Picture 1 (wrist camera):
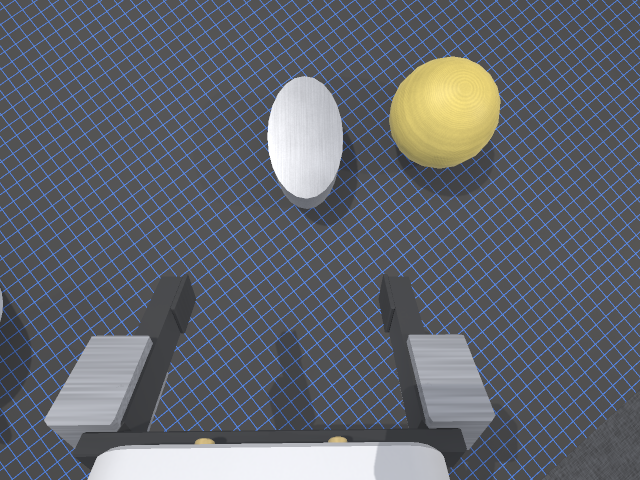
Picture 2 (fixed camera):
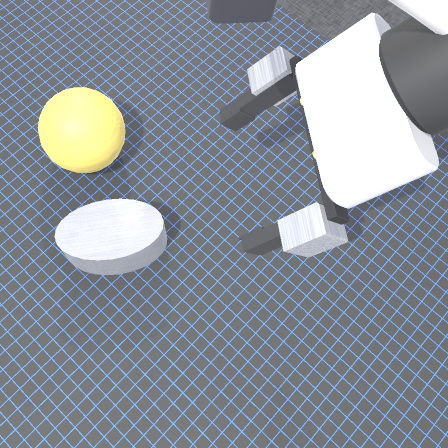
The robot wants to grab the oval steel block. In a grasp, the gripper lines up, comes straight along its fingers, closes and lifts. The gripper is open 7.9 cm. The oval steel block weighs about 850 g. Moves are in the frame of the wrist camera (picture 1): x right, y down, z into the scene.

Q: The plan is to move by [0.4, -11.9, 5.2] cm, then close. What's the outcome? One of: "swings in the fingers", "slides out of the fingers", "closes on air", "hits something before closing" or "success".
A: closes on air

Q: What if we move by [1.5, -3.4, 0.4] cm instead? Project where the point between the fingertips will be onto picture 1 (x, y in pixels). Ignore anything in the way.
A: [323, 206]

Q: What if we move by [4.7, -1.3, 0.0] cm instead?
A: [397, 256]
